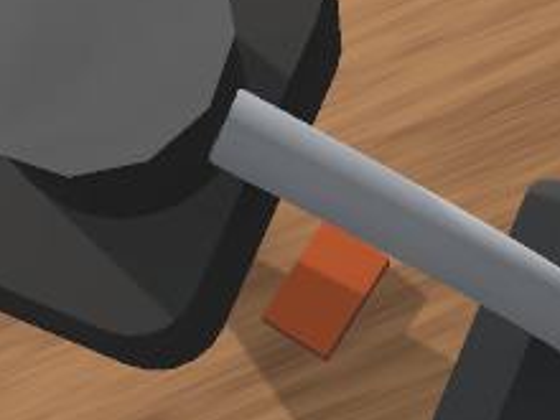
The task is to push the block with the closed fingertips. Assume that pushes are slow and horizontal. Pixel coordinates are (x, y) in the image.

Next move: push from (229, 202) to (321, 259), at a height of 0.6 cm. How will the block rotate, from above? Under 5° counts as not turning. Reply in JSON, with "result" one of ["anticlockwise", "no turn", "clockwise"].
{"result": "clockwise"}
